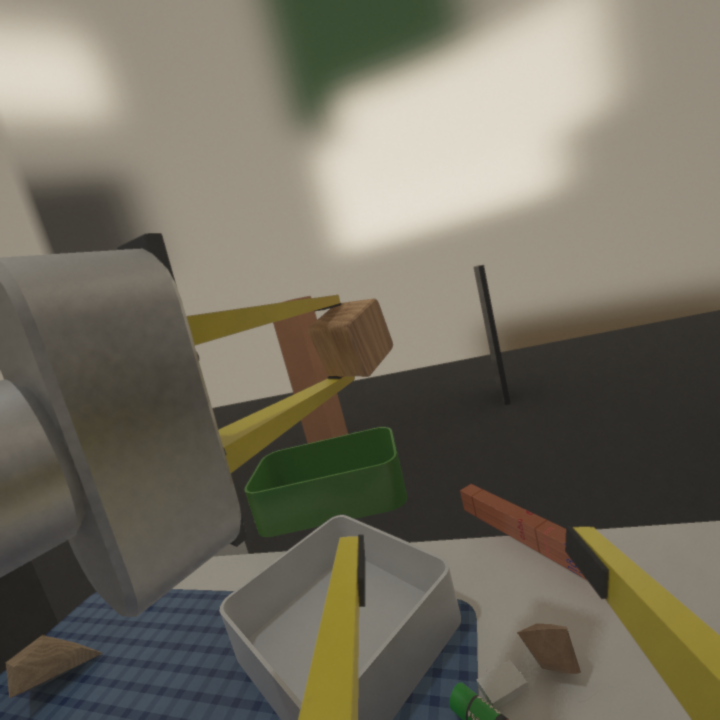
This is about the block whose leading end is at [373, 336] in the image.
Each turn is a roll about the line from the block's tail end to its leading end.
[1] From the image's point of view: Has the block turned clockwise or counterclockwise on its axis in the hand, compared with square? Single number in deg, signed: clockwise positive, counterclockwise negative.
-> -17
